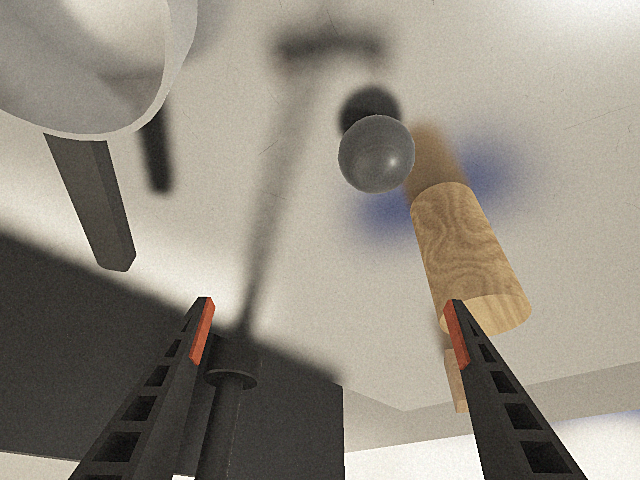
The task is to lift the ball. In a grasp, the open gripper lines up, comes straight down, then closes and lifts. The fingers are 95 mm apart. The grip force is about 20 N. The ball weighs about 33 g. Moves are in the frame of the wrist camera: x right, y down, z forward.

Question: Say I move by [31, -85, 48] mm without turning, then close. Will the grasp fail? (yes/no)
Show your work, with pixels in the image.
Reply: Open fingertips: [297, 134] and [466, 134]
Their height above the table: 32 mm
Way in: clear.
The fingers overlap it by 9 mm from their tips.
They meet a corner or a slope.
That's too steep for friction to hold.
Answer: yes

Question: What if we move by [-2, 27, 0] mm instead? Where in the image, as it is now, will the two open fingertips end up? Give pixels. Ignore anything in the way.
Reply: [208, 366] and [439, 370]

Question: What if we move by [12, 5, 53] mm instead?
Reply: [265, 292] and [429, 294]

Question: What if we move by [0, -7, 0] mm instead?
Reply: [213, 284] and [444, 286]

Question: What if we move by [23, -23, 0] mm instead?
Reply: [268, 247] and [500, 248]
